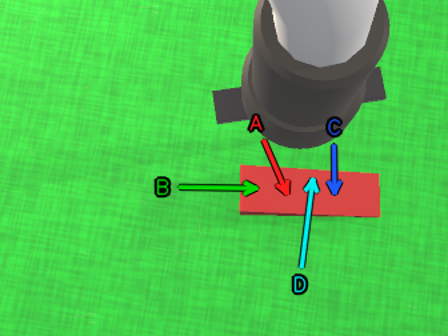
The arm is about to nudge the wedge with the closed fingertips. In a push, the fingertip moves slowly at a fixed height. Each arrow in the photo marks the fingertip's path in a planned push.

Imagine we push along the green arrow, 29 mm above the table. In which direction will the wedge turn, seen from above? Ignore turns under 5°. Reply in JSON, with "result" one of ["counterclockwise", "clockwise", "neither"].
{"result": "neither"}
